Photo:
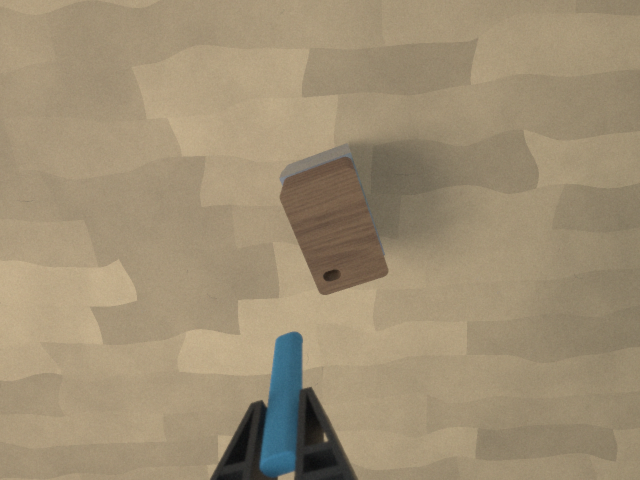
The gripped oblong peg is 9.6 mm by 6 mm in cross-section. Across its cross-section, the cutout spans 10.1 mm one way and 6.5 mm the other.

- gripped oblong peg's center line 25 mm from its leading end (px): [285, 387]
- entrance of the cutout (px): [332, 275]
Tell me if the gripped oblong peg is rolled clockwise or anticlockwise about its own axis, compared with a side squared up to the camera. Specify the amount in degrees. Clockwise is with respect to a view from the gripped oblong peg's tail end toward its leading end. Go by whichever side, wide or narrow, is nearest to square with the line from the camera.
25° anticlockwise
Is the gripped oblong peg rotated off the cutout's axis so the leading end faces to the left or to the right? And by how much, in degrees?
2° left
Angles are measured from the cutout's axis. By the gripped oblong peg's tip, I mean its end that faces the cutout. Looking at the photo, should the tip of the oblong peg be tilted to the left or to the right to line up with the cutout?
To the right.
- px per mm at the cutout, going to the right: 1.8
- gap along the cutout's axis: 83.9 mm
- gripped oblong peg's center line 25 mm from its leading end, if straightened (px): [283, 394]
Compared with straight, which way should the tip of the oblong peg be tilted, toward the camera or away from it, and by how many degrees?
Toward the camera, 6°
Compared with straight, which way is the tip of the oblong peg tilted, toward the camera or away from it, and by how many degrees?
Away from the camera, 6°
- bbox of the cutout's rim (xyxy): [323, 269, 340, 281]
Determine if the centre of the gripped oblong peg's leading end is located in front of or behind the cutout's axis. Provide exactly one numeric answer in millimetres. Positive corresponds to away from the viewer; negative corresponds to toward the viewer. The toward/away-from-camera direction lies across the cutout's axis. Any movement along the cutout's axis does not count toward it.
-19.6
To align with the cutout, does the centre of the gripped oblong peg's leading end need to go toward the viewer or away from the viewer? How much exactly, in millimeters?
19.6 mm away
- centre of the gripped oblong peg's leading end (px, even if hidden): [289, 340]
